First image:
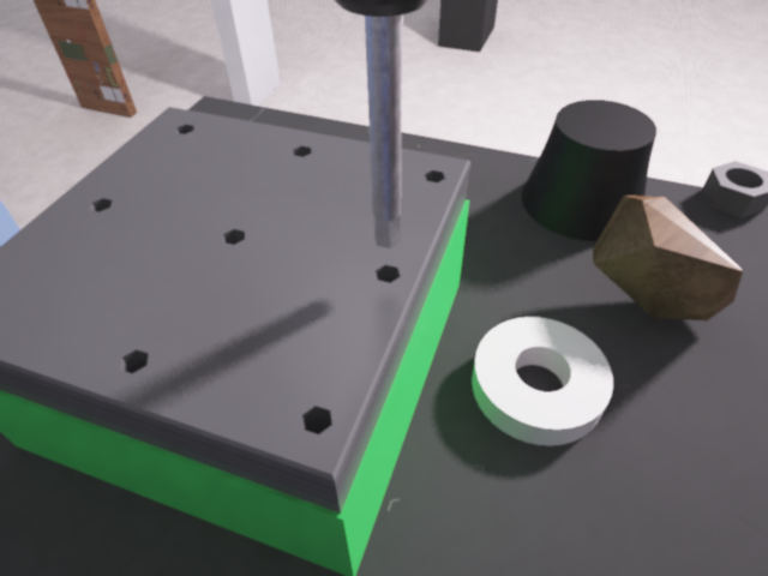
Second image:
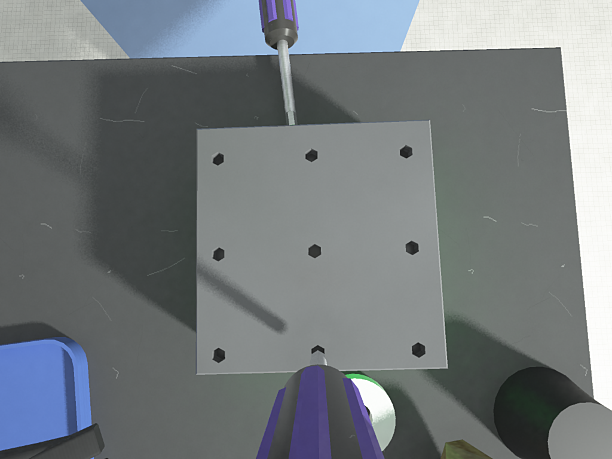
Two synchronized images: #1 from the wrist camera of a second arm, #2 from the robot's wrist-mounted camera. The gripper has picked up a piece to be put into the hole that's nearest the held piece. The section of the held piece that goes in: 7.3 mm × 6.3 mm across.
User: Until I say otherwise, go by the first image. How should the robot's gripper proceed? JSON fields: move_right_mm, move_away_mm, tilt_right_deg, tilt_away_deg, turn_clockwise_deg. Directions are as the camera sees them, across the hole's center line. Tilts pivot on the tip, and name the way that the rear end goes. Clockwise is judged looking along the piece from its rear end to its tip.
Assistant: {"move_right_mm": 0.0, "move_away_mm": 0.0, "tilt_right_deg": 0, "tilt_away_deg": 0, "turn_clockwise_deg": 0}
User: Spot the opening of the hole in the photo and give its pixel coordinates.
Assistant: (387, 273)
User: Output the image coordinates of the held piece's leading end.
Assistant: (387, 240)
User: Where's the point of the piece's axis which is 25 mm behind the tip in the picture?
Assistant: (385, 161)
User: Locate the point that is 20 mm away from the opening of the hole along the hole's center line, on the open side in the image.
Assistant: (387, 219)
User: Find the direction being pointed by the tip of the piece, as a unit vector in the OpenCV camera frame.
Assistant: [0.02, 0.68, 0.73]
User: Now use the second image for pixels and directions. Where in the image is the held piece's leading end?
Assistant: (318, 358)
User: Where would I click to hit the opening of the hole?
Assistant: (318, 352)
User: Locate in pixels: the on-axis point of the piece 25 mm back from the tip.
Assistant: (318, 371)
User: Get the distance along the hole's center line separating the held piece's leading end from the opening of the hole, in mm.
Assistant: 12.7
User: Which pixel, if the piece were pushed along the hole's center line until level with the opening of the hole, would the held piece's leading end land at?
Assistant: (317, 352)
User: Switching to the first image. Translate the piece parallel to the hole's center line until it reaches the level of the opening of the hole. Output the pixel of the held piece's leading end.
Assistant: (387, 273)
